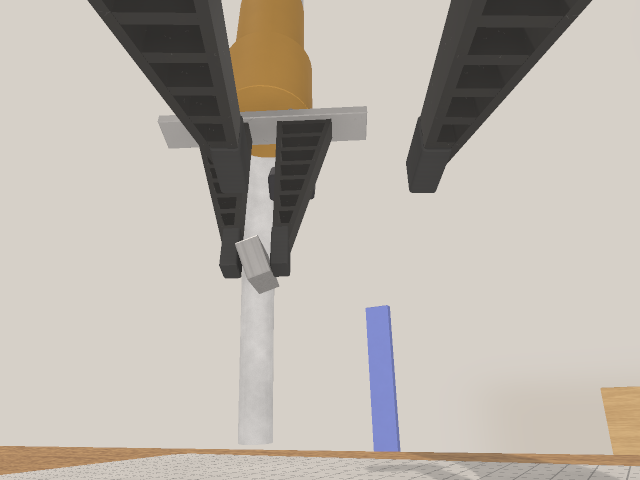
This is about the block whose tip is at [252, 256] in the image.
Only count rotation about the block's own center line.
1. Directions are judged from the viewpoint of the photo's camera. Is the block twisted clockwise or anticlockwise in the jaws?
anticlockwise
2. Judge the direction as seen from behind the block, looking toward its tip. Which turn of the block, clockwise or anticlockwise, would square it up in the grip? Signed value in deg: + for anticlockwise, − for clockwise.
19
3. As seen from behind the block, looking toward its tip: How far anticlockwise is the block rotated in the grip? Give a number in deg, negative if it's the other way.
-19
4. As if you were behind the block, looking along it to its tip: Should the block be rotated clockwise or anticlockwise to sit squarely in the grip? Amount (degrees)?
19° anticlockwise
